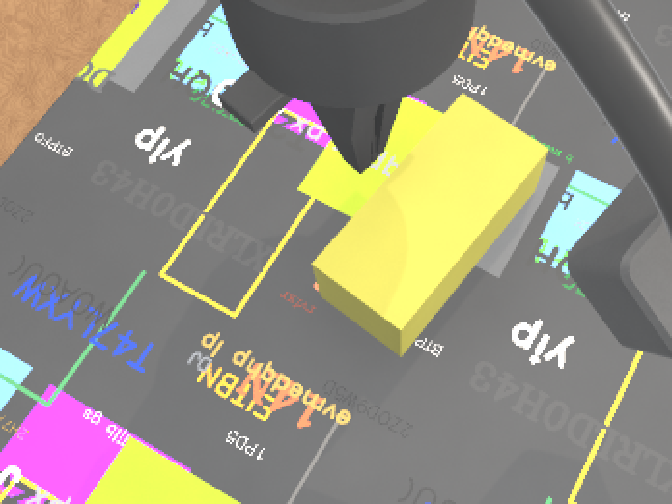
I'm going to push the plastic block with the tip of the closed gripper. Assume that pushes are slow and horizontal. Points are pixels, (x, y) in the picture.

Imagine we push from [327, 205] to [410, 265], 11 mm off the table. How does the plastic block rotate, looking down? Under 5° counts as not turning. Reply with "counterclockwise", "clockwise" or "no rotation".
counterclockwise
